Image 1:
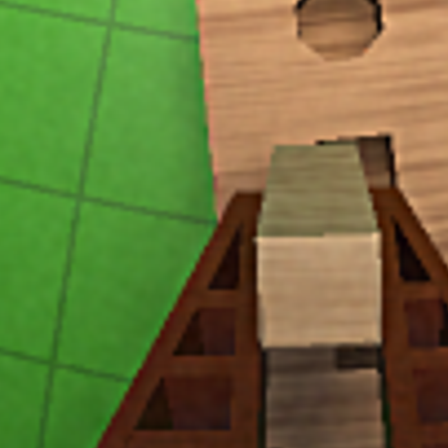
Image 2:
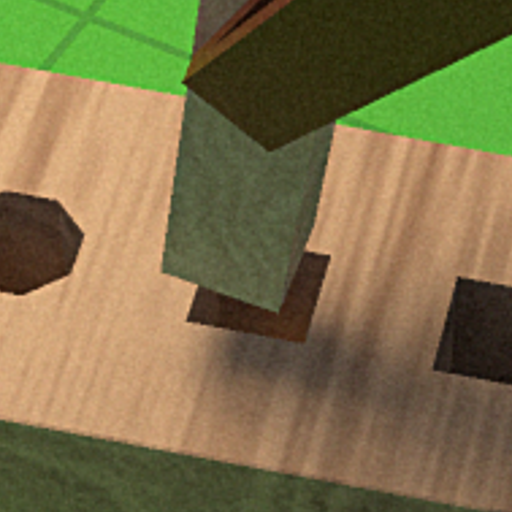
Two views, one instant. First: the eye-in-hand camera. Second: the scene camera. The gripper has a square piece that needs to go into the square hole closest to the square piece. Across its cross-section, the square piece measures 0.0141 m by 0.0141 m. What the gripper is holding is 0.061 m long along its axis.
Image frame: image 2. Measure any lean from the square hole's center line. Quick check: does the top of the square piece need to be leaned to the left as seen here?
Yes.
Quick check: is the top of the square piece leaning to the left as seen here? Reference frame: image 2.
No.
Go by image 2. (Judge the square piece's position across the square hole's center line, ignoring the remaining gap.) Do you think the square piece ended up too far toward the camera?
Yes
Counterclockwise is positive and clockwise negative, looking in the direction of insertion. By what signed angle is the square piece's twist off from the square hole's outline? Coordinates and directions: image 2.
-4°
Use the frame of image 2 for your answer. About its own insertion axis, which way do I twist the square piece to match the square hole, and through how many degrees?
Counterclockwise, through 4 degrees.
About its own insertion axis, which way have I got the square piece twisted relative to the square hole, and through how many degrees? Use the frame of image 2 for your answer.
Clockwise, through 4 degrees.
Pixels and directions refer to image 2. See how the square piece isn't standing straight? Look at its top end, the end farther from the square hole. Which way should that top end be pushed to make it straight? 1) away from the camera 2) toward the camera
1
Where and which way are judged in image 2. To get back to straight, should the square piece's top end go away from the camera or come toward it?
Away
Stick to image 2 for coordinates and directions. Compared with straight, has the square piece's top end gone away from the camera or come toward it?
Toward
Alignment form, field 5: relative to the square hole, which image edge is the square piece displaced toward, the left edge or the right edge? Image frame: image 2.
Left edge
